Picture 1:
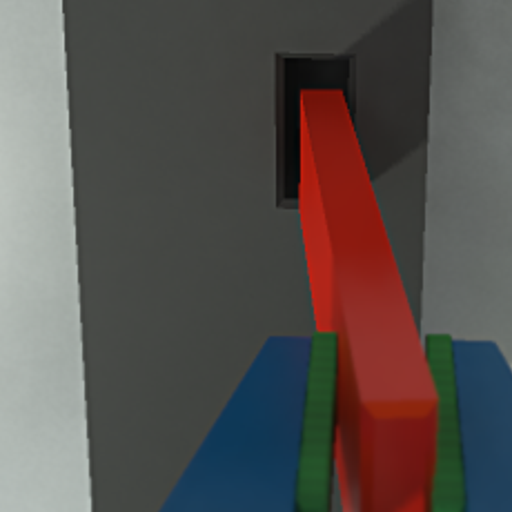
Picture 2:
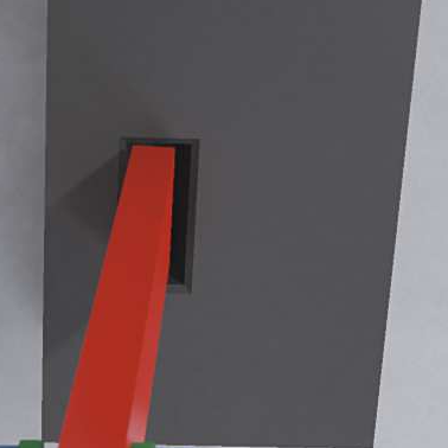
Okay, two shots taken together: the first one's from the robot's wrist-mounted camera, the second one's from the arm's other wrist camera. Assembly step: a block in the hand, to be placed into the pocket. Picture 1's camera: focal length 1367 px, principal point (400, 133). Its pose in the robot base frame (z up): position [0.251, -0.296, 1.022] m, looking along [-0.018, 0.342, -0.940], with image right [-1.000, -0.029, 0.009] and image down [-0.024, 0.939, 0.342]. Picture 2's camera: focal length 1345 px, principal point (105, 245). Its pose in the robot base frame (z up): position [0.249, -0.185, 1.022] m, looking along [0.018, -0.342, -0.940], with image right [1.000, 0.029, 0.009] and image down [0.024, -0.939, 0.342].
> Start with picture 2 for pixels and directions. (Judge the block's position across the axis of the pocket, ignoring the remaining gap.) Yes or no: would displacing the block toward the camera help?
No
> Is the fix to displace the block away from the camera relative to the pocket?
Yes
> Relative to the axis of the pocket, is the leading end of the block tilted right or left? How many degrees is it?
right, 7°
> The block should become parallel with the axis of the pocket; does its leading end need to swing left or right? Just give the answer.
left
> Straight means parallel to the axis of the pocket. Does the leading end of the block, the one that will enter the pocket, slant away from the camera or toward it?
toward
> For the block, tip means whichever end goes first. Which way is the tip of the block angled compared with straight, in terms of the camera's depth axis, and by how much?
Toward the camera, 3°
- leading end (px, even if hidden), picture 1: (320, 150)
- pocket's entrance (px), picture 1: (315, 133)
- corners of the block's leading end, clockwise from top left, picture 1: (306, 95), (334, 95), (333, 203), (306, 204)
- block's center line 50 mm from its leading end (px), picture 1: (355, 315)
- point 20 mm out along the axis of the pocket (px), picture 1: (306, 195)
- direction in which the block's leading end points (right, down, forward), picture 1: [-0.12, -0.28, 0.95]
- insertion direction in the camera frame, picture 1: [-0.01, -0.34, 0.94]
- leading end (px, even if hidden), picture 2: (151, 204)
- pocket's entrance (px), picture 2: (156, 217)
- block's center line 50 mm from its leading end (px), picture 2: (112, 412)
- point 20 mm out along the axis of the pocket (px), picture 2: (164, 275)
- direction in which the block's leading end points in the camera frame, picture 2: [0.10, -0.40, 0.91]
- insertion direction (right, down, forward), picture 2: [-0.01, -0.34, 0.94]
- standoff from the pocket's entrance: 1 mm
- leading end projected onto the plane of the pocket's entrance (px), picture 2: (151, 202)
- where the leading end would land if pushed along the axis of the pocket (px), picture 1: (320, 147)
